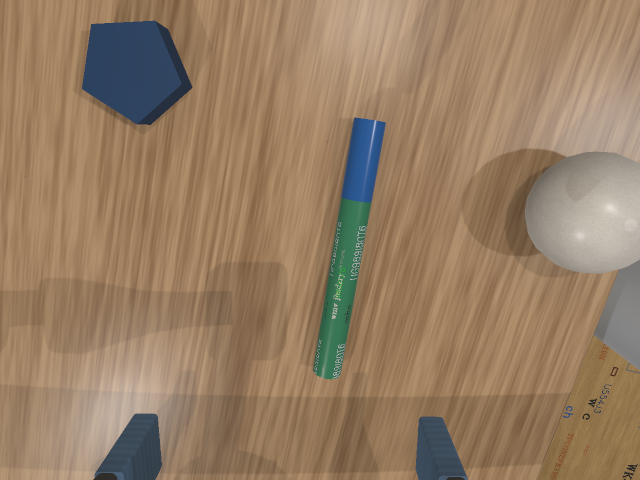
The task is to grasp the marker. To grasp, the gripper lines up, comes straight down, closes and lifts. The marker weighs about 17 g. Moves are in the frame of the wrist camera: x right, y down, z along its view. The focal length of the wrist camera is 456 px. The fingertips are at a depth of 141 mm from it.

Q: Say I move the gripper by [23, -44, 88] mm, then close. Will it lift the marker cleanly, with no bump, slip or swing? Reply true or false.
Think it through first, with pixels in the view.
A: Open fingertips: [267, 276] and [425, 277]
Their height above the table: 25 mm
Way in: clear.
Between the pads: nothing. They close 9 mm short of it.
Answer: false

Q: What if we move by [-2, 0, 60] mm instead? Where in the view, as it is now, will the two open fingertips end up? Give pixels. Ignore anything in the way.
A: [203, 380] and [383, 382]

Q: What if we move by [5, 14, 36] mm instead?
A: [205, 434] and [409, 436]

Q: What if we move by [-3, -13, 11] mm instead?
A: [163, 385] and [400, 388]

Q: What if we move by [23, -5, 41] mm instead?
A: [255, 382] and [453, 384]
